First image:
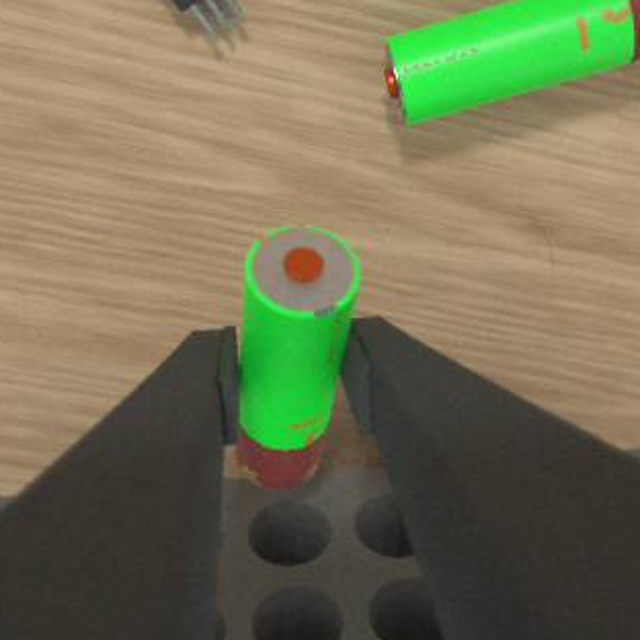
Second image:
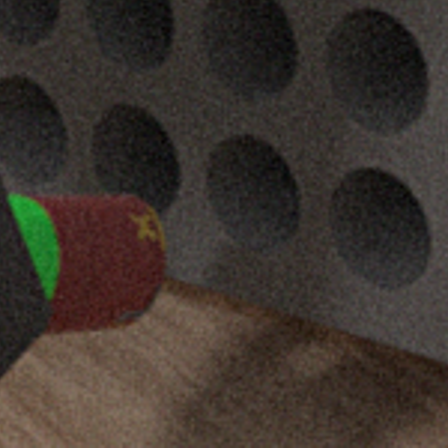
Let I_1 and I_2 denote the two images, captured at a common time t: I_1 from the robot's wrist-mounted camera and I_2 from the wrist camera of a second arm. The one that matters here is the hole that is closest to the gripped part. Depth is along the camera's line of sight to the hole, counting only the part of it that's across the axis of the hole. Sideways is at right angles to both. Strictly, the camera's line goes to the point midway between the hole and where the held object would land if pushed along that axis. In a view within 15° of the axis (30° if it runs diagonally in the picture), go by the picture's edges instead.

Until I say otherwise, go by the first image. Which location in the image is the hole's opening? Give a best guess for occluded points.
(289, 532)

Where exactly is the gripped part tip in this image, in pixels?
(277, 450)

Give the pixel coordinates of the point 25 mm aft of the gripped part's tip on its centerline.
(288, 372)

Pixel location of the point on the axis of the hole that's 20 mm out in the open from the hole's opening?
(283, 452)

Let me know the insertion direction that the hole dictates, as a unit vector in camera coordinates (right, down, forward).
[0.07, 0.80, 0.60]

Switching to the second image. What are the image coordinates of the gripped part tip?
(123, 261)

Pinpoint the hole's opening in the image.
(253, 193)

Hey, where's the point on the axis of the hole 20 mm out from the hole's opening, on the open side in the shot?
(125, 259)

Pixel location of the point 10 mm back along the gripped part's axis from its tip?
(47, 264)

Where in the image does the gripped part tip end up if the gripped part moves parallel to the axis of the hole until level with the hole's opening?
(258, 191)

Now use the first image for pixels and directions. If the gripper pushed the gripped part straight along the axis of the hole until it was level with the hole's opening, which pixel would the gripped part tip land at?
(284, 534)

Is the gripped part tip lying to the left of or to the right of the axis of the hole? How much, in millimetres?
1 mm left

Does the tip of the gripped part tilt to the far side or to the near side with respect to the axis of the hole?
far side

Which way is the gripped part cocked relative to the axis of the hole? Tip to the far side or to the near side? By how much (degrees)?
19 degrees to the far side

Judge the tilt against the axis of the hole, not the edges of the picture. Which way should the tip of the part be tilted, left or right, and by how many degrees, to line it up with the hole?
Right, 6 degrees

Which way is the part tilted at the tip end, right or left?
Left

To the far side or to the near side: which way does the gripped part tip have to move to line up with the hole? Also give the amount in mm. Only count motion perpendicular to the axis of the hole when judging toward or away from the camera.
0 mm

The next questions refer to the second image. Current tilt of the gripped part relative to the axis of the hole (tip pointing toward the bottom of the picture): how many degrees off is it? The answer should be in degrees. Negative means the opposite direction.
+19
